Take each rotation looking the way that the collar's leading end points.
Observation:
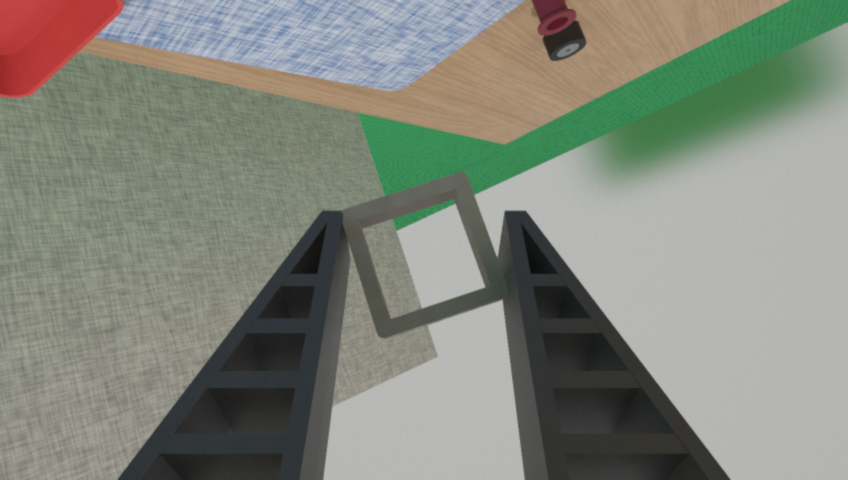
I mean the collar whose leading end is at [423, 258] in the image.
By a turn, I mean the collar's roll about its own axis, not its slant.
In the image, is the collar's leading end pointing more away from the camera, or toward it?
Away

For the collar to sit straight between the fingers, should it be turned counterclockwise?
No

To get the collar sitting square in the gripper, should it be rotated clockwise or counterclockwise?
Clockwise
